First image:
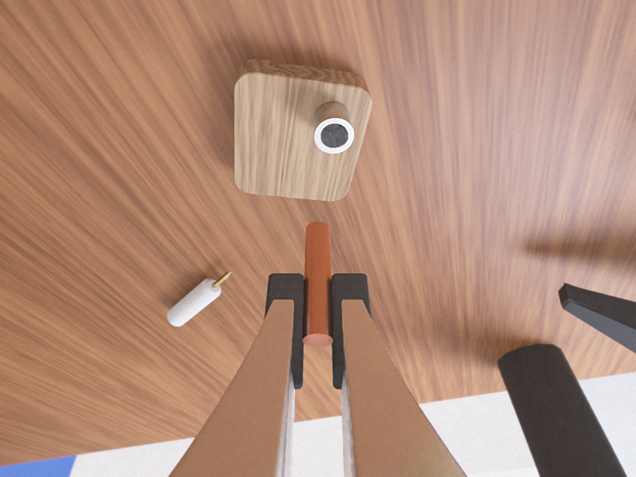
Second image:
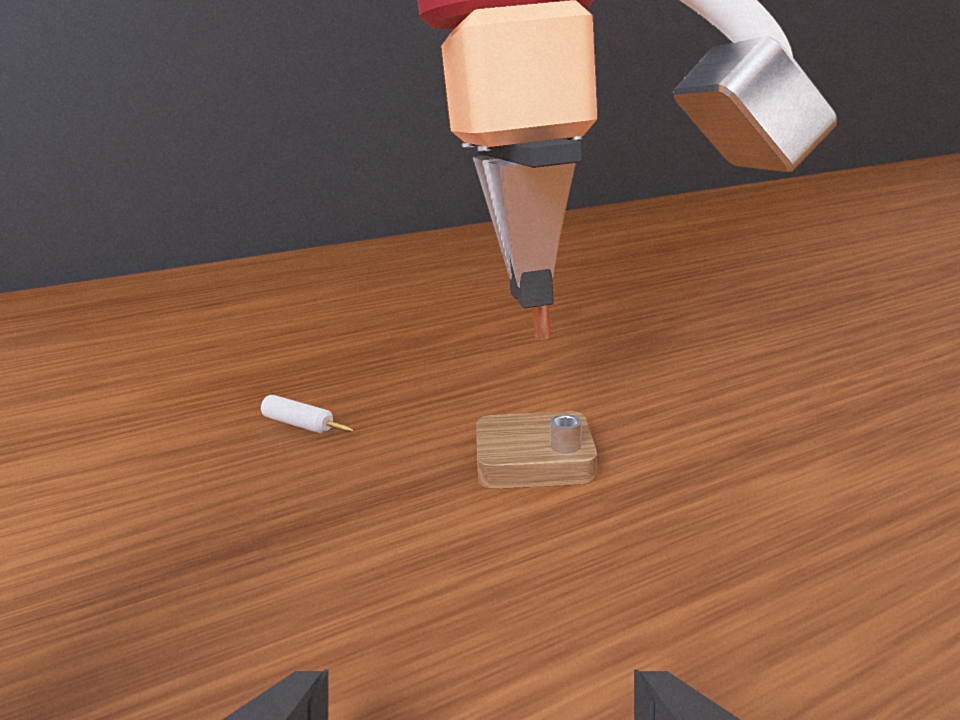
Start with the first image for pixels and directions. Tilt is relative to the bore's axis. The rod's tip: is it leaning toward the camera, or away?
toward

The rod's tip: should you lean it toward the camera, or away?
away

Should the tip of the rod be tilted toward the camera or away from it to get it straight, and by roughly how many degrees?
Away from the camera, 2°

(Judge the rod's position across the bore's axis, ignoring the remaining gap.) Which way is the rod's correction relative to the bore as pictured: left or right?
Right

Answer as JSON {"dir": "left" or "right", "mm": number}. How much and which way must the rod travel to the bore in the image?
{"dir": "right", "mm": 7.0}

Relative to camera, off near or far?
Far

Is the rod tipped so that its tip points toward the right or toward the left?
Its tip points toward the right.

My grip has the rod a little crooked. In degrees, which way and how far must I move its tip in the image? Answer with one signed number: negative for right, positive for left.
3°
